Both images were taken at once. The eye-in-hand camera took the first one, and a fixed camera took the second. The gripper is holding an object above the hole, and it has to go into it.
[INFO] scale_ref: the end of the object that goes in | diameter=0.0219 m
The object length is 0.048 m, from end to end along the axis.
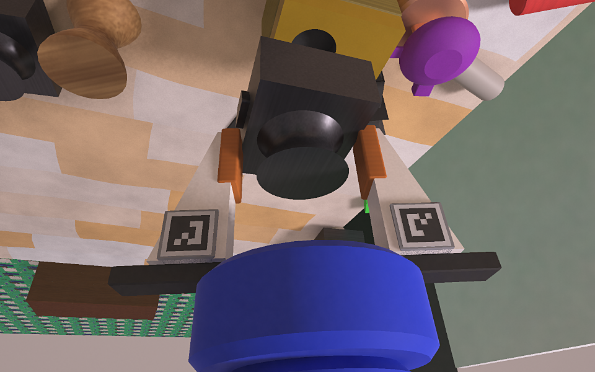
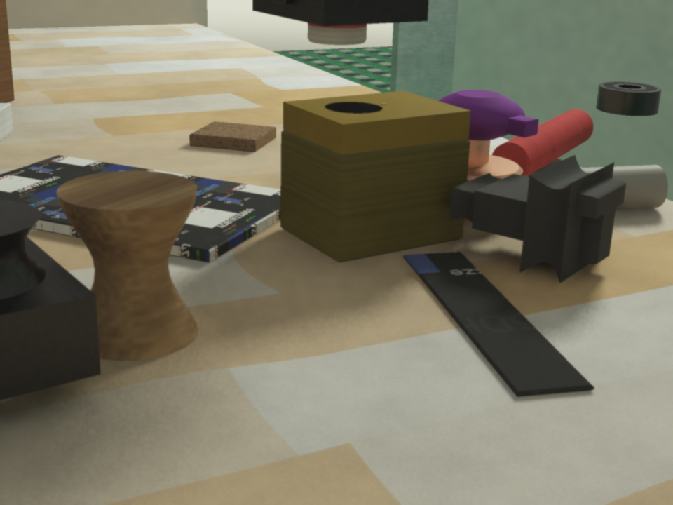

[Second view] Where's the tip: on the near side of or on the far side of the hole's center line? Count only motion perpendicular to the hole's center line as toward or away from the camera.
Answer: Near side
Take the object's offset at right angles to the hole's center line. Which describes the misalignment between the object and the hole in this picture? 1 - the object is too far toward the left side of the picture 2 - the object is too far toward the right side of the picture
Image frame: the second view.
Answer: 1
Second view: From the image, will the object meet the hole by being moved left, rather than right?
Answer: No
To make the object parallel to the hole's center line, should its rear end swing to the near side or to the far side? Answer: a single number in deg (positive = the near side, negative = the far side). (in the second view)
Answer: 0
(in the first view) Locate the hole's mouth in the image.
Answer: (312, 50)
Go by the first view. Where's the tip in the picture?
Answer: (296, 85)
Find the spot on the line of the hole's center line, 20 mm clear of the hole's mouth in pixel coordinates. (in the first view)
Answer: (316, 78)
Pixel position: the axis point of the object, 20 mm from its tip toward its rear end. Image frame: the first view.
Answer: (298, 119)
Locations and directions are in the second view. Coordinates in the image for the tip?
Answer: (336, 41)
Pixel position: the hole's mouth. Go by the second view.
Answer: (353, 107)
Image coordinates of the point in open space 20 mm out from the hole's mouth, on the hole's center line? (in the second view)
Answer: (355, 55)
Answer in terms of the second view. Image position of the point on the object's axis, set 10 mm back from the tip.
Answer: (337, 13)
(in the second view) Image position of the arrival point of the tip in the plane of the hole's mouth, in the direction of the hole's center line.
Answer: (335, 110)
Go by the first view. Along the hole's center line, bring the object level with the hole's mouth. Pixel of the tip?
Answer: (294, 48)
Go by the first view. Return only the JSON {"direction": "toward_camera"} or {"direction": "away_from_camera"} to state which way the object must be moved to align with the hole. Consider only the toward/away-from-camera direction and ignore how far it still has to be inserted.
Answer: {"direction": "away_from_camera"}
